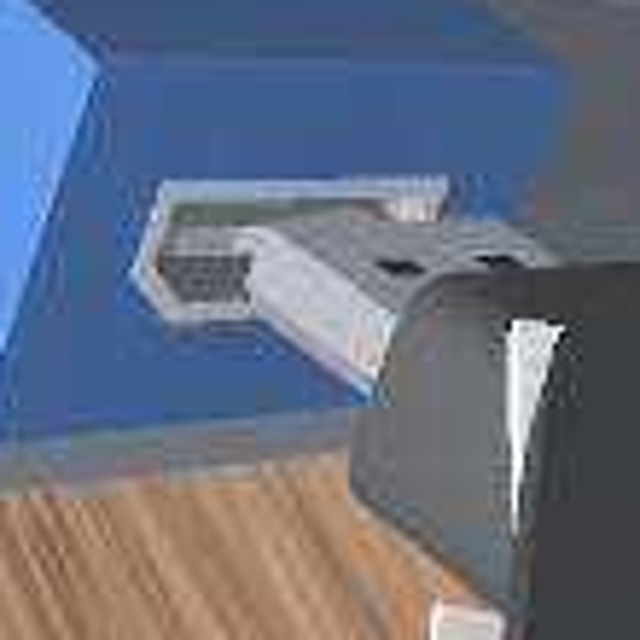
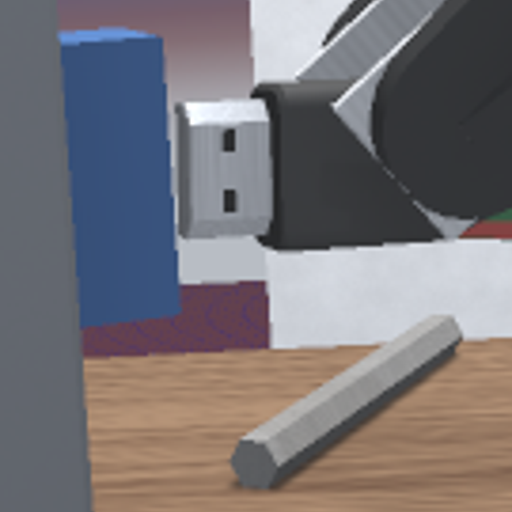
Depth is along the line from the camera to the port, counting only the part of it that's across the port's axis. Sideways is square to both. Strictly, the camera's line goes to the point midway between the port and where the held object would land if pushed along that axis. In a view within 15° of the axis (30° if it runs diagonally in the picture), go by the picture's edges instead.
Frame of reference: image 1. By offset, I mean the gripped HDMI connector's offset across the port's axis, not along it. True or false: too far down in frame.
False
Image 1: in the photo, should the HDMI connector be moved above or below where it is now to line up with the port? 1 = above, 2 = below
2
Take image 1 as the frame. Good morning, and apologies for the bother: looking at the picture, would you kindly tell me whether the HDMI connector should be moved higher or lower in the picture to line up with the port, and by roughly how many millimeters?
Lower, by 1.5 mm
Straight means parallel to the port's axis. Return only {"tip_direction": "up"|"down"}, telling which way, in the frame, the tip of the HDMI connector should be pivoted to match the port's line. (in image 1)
{"tip_direction": "up"}
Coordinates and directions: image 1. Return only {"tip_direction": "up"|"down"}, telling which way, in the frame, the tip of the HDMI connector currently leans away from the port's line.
{"tip_direction": "down"}
